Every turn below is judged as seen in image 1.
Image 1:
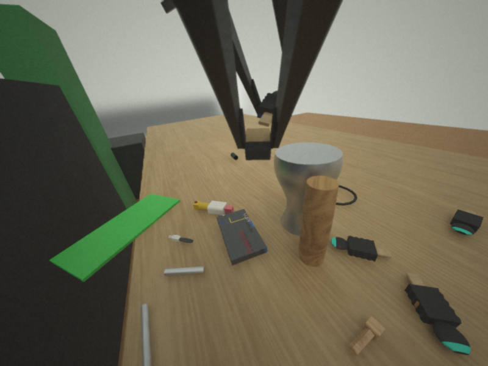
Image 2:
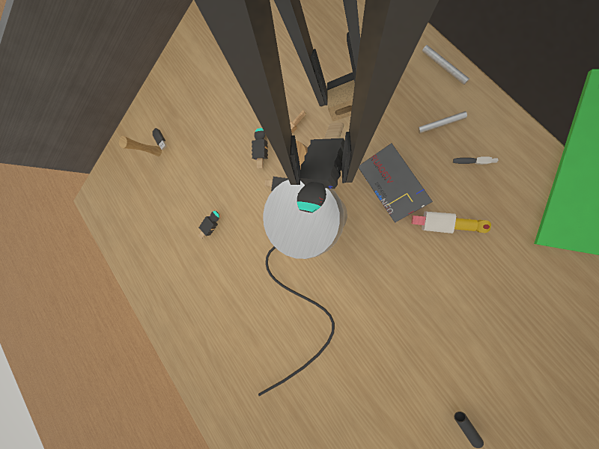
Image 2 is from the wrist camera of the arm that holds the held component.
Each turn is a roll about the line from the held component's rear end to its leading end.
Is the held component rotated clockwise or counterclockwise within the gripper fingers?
clockwise
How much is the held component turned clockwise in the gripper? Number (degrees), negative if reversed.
24
